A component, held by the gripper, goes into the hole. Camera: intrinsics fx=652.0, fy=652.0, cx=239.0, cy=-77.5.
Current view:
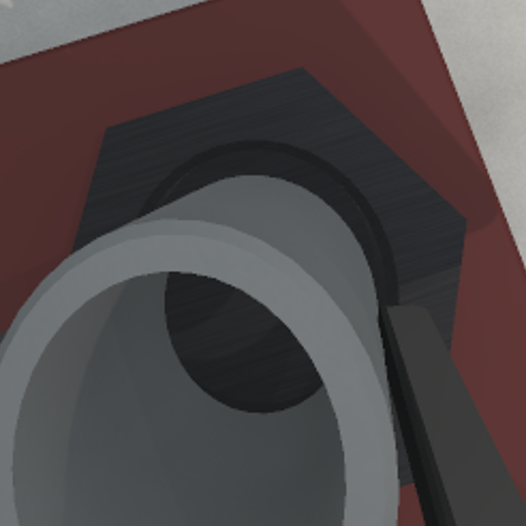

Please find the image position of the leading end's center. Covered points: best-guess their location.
(254, 303)

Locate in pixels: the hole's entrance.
(256, 287)

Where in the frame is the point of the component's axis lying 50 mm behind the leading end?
(177, 453)

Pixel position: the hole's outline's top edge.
(256, 150)

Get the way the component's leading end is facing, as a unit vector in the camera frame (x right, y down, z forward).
[0.16, 0.28, 0.95]

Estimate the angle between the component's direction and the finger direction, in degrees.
44°

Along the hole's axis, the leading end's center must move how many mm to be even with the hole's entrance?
Can't tell exactly when looking along the axis: probably 0 to 13 mm. A look from the side would help.

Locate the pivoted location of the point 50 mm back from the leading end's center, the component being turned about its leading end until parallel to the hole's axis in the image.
(236, 452)

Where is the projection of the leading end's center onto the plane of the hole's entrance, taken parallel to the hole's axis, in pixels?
(255, 297)

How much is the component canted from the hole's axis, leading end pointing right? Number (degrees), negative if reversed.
6

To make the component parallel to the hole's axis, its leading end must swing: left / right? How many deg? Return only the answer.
Left, 6°

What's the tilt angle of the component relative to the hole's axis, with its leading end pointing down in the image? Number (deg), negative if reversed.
0

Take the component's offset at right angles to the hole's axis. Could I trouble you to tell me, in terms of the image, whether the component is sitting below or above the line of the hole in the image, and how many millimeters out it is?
Below, 2 mm
